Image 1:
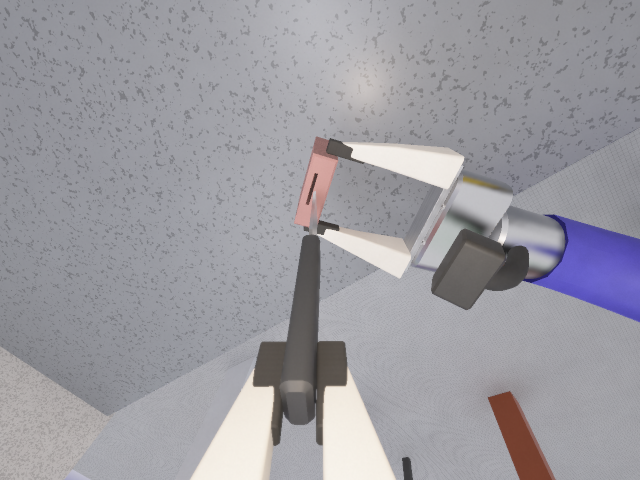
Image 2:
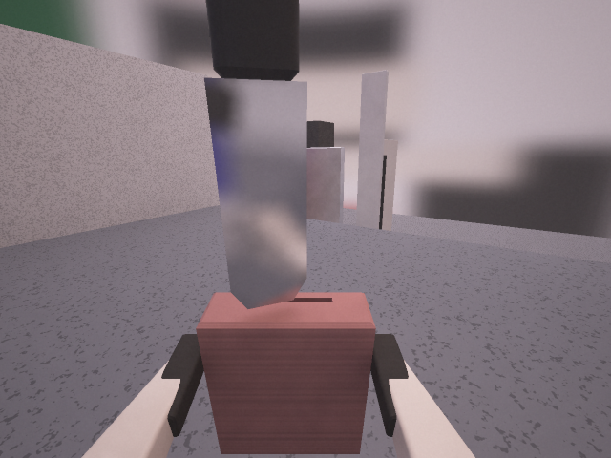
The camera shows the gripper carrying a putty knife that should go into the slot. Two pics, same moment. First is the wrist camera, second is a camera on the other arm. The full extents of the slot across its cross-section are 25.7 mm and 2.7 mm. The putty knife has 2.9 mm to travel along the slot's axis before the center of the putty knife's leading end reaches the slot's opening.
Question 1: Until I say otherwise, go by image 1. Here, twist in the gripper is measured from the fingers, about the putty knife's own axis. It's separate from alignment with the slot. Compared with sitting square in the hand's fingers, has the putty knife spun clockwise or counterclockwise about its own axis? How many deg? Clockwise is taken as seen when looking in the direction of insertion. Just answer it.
Counterclockwise, 2°
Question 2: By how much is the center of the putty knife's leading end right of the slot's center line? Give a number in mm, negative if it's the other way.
4.2
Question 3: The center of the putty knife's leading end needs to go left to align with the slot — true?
Yes
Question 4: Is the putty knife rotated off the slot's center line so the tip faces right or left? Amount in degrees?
0°
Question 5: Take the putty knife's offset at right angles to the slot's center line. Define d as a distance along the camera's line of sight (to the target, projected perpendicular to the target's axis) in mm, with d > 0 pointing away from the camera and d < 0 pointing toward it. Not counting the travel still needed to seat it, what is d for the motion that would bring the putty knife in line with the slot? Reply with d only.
-9.5
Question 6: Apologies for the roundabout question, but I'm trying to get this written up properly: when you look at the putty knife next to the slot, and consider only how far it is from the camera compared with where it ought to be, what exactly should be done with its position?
Move it closer to the camera
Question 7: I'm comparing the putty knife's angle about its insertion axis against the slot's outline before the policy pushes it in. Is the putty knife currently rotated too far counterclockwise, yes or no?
Yes.
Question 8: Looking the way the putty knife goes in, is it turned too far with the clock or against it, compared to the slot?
Against it
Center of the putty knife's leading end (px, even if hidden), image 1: (315, 203)
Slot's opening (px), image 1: (311, 189)
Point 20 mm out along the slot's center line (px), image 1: (310, 199)
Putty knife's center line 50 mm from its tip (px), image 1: (313, 234)
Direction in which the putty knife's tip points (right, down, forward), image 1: [0.02, -0.49, 0.87]
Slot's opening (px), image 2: (296, 299)
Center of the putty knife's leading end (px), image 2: (270, 303)
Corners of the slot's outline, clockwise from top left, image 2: (261, 297), (332, 297), (332, 302), (260, 302)
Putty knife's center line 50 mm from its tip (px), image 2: (262, 151)
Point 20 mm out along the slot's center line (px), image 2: (296, 250)
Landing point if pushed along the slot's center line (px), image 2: (271, 310)
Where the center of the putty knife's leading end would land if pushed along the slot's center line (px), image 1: (316, 201)
